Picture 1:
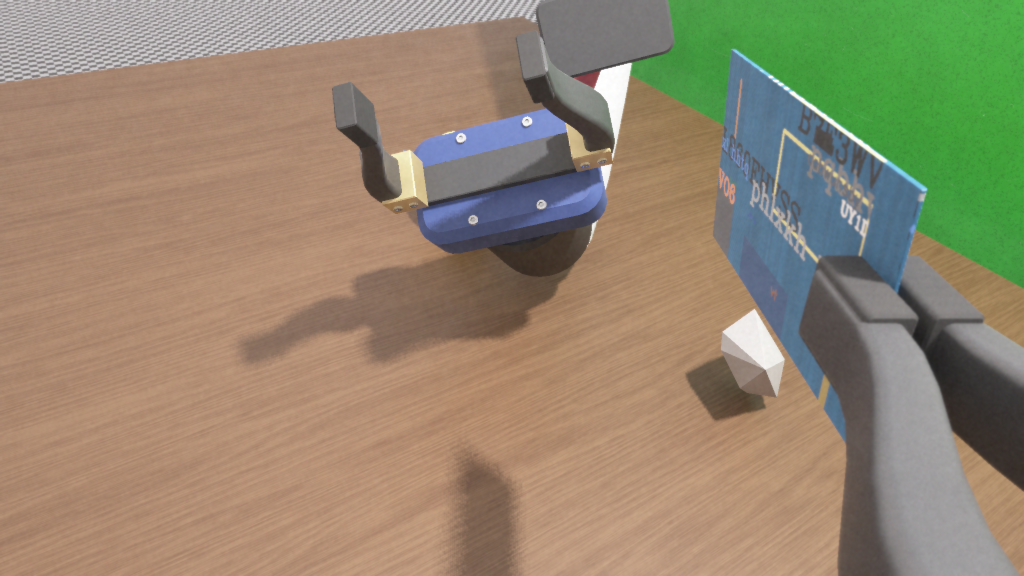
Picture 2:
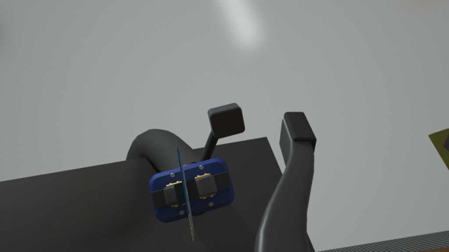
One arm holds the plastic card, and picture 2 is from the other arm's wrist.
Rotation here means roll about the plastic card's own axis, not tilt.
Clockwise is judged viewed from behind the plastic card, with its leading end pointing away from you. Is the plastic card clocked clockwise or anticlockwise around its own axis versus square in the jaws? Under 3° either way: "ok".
Anticlockwise

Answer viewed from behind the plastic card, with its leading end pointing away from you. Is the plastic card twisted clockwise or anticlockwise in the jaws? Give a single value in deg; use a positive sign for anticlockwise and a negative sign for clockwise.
+4
